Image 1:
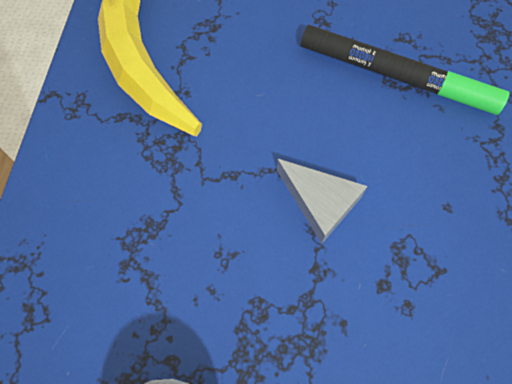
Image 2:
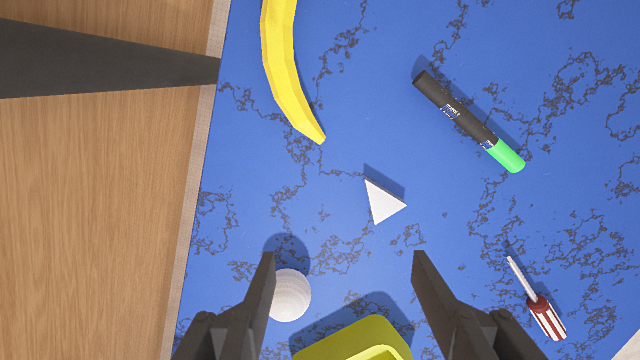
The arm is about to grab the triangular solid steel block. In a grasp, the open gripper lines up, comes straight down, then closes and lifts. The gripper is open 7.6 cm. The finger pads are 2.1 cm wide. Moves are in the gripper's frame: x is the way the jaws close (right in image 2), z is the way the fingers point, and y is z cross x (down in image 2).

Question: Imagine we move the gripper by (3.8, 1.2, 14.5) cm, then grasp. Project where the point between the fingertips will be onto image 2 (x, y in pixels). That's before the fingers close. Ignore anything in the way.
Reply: (370, 188)

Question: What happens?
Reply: It's held firmly, and lifts cleanly.

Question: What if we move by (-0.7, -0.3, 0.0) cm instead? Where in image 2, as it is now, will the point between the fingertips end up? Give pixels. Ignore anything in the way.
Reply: (331, 262)

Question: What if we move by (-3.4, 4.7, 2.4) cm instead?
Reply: (291, 302)

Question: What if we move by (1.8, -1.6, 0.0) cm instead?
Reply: (377, 241)

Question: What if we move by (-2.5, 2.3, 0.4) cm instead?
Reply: (300, 295)

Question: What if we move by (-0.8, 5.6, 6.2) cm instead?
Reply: (328, 275)

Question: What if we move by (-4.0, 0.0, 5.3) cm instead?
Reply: (283, 221)

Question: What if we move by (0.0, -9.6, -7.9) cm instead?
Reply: (381, 93)

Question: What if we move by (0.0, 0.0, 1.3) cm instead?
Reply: (341, 253)
